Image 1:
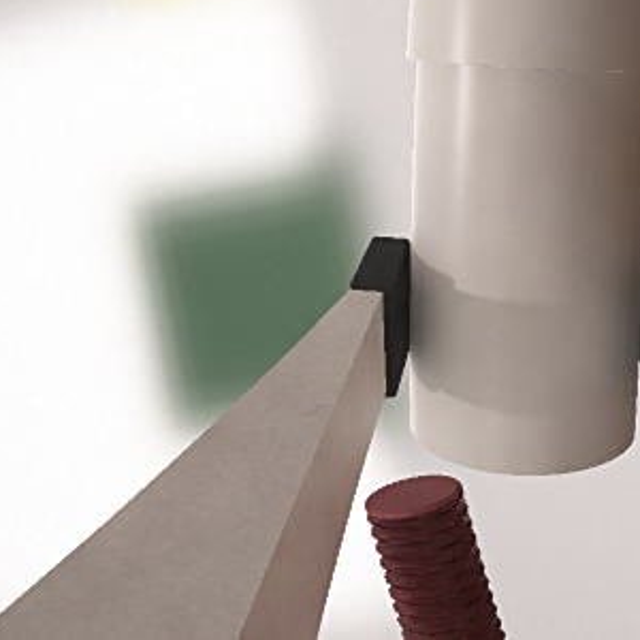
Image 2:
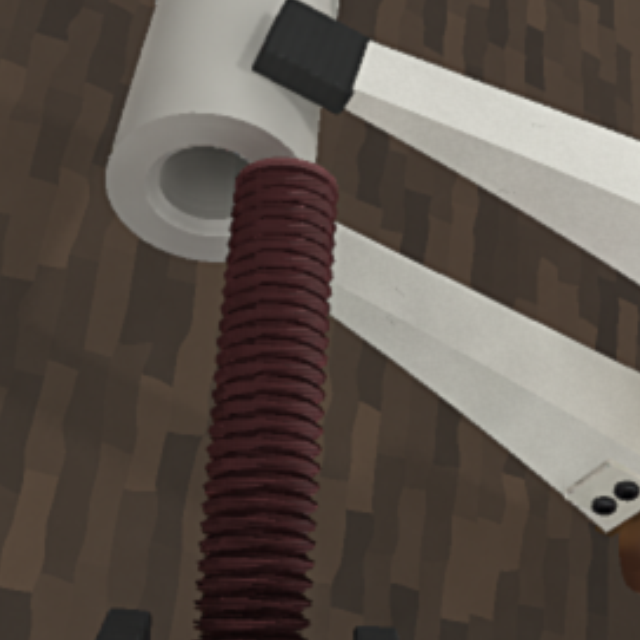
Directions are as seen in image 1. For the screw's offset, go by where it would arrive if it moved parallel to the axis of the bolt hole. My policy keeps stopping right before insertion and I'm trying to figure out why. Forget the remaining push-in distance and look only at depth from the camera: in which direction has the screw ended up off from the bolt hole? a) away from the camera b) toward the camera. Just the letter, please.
b
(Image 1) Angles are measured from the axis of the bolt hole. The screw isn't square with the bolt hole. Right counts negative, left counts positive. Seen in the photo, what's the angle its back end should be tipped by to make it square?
13°
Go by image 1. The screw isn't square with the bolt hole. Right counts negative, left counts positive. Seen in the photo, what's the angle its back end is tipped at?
-13°
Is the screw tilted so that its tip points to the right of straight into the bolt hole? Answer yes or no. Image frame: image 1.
no
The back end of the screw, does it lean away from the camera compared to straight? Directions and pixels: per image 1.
No
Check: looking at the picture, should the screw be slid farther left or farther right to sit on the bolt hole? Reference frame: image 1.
Farther right
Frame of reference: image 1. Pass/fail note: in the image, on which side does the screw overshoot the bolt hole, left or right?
Left
